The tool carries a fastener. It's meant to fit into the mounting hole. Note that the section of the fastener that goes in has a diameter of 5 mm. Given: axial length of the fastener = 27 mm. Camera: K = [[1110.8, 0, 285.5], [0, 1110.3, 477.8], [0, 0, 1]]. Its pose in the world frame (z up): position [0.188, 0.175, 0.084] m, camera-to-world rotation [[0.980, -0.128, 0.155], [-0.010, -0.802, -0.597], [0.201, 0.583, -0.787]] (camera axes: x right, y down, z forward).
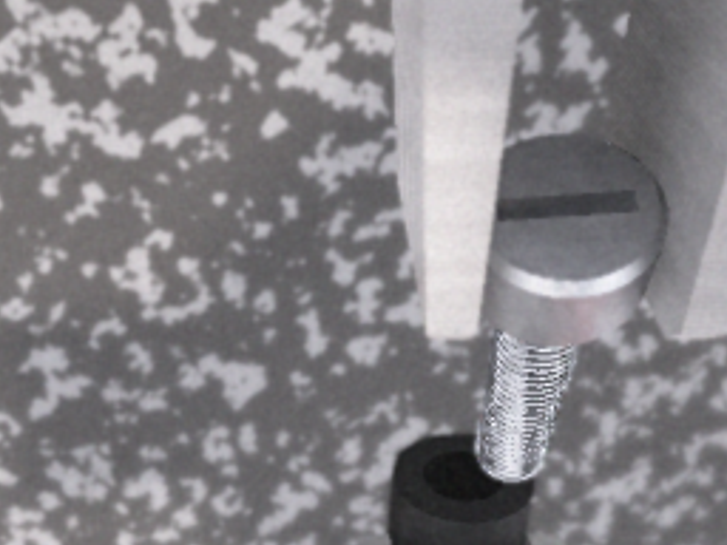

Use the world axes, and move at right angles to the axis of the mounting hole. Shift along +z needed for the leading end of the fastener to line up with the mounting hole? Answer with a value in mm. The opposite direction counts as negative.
-0.4
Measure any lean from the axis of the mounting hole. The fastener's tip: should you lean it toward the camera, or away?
toward
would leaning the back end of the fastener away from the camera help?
yes
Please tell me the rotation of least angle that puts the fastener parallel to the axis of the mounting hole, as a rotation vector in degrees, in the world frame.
[-25, 1, -10]
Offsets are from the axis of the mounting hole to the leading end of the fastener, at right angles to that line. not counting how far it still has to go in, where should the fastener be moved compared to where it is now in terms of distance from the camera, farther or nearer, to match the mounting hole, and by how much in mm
nearer, 0.9 mm
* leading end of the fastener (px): (510, 450)
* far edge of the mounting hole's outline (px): (467, 451)
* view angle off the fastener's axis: 26°
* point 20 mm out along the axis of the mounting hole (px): (498, 209)
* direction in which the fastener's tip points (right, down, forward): [0.09, 0.41, 0.91]
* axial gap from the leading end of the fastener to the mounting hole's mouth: 2.0 mm
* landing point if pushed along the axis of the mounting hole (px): (506, 473)
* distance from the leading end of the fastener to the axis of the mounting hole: 3.1 mm
